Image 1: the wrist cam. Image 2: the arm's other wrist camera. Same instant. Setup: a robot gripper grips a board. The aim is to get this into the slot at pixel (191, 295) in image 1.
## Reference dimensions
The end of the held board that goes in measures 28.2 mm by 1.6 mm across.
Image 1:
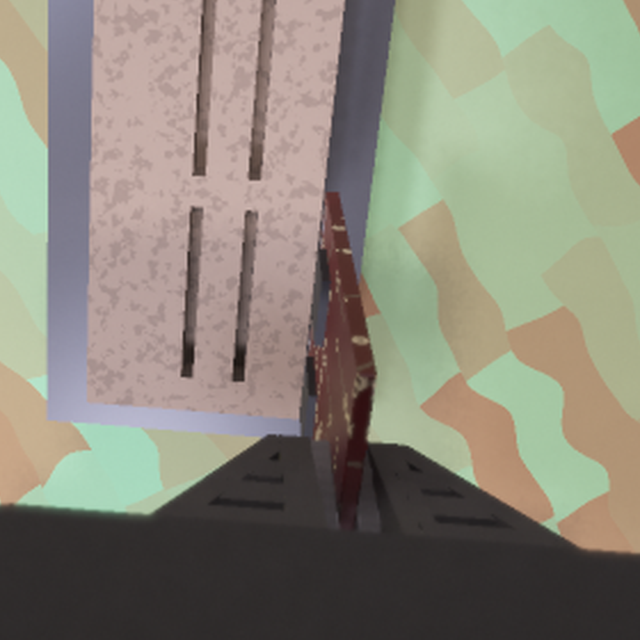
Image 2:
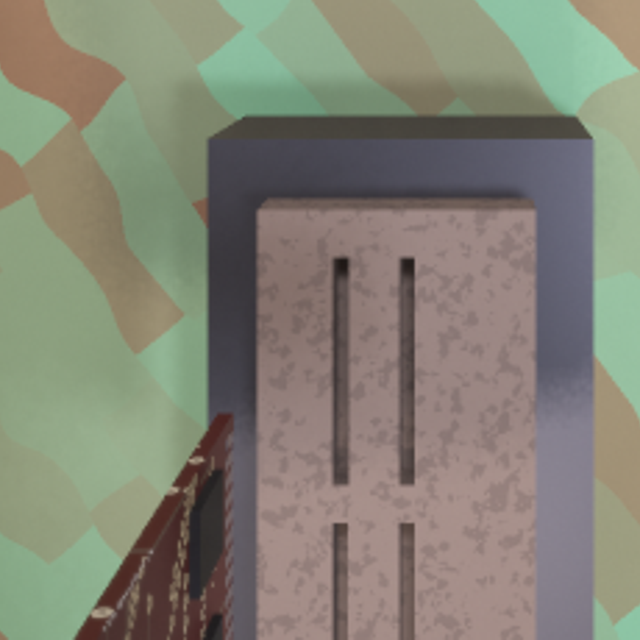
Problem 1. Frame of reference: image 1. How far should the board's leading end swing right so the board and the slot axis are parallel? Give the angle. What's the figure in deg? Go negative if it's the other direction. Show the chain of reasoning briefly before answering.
Leading end at [320, 296]
50 mm back along its center line: [345, 515]
If it were straight, that would be at [347, 501]
The difference has a component of 0.5 px left
At about 11.7 px/mm, that's 0.5 / 11.7 = 0.0 mm
Its tail end leans asin(0.0 / 50) = 0° that way
So: 0
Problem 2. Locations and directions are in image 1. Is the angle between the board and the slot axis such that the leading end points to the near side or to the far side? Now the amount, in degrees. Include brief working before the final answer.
If it were straight, the board would be seen about 21° from end-on
It's seen about 22° from end-on
Its tail end leans 22 - 21 = 1° to the far side, so its leading end points to the near side
So: 1° to the near side
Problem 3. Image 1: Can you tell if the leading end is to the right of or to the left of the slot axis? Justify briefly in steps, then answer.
Leading end at [320, 296], slot at [191, 295]
Gap along the axis ≈ 25.1 mm
Pushed straight in, it lands at [312, 238]
Its miss has a component of 118.1 px right
Scale that way ≈ 6.49 px/mm
Offset = 118.1 / 6.49 = 18.2 mm
So: right
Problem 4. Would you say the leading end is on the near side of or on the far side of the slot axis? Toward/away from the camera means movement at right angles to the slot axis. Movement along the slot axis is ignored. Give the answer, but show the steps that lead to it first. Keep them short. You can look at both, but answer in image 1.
Image 1: leading end at [320, 296], slot at [191, 295]
Image 2: leading end at [225, 547], slot at [406, 371]
Let g be the gap along the axis, d the offset away from image 1's camera, and s the offset to the right in image 1
s ≈ 18.2 mm
In image 1 it looks -3.0 mm out along the axis: 0.36 g + 0.92 d - 0.15 s = -3.0
In image 2 it looks 20.4 mm out along the axis: 0.3 g - 0.93 d + 0.19 s = 20.4
Solving: g = 25.1 mm, d = -10.1 mm
So: near side
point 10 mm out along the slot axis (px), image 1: [187, 318]
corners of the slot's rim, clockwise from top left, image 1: [190, 206], [203, 207], [192, 378], [180, 377]
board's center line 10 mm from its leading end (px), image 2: [204, 591]
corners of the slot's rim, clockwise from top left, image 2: [399, 257], [414, 257], [414, 486], [399, 486]
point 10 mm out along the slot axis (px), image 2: [402, 398]
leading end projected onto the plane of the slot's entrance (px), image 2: [264, 457]
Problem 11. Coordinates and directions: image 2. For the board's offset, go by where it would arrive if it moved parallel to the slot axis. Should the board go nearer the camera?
Yes
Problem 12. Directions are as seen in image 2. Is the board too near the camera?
No
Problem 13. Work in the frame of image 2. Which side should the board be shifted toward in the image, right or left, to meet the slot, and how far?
Right, 13.8 mm
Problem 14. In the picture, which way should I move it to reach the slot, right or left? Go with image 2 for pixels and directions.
right
